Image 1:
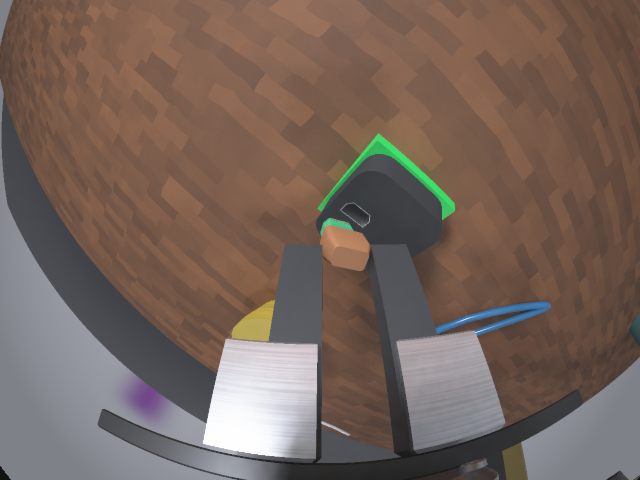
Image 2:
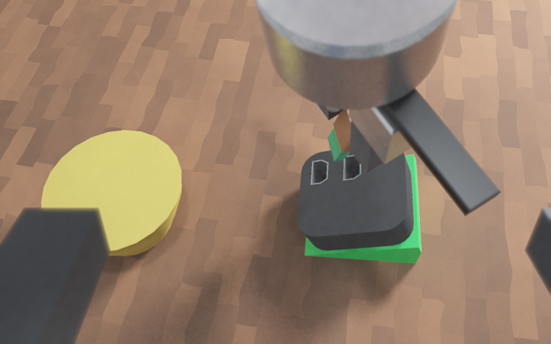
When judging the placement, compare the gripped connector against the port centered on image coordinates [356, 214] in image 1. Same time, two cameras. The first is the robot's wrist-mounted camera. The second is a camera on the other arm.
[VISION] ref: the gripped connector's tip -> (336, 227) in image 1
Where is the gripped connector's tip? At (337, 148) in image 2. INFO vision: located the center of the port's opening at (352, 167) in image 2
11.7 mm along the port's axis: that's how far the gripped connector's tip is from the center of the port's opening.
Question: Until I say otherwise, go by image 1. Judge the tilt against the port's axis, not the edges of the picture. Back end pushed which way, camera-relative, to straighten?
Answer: Away from the camera.
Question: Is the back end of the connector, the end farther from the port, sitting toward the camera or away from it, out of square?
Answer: Toward the camera
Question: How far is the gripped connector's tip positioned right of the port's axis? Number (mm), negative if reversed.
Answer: -6.0
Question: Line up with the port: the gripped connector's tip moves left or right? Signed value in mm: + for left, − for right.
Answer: -6.0
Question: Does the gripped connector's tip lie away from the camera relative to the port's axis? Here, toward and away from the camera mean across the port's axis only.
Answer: yes
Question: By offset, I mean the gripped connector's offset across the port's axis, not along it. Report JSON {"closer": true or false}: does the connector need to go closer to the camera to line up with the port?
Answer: {"closer": true}
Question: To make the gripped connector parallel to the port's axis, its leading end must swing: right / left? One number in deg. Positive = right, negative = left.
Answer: 18
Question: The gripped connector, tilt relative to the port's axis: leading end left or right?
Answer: left
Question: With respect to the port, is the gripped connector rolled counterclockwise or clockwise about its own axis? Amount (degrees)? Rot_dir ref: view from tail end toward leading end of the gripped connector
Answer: counterclockwise, 18°
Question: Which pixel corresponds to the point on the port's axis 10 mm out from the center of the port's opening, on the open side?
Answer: (351, 226)
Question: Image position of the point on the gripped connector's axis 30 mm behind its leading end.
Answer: (348, 255)
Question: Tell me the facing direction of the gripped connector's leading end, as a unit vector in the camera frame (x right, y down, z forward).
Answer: [-0.10, -0.33, 0.94]
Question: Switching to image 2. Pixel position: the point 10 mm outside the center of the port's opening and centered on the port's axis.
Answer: (346, 157)
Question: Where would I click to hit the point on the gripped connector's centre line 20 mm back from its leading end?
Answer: (349, 131)
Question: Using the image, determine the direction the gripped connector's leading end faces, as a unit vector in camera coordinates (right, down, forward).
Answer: [-0.17, 0.37, 0.91]
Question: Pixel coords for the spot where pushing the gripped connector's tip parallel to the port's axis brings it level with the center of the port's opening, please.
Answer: (344, 160)
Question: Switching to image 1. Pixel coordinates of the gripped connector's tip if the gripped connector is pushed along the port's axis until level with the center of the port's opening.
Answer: (344, 213)
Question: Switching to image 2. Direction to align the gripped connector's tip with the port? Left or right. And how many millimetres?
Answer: right, 2.1 mm
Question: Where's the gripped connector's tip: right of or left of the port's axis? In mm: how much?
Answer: left, 2.1 mm
